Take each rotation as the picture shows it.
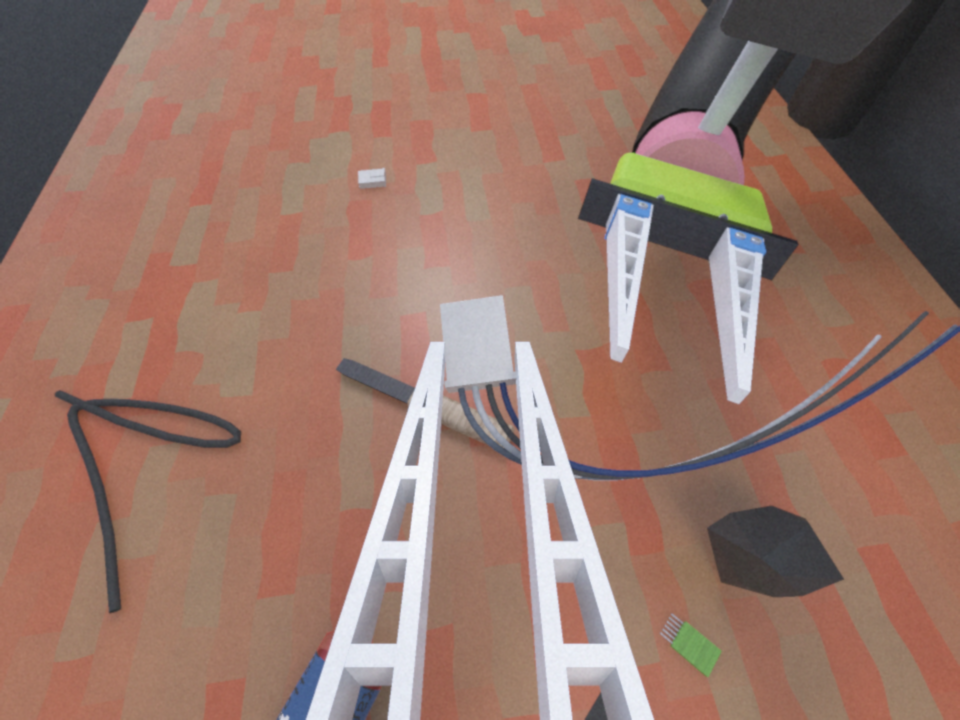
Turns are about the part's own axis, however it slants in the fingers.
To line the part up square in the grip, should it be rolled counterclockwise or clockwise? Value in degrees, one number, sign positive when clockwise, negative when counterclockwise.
5
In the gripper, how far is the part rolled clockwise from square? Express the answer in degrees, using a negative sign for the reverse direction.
-5
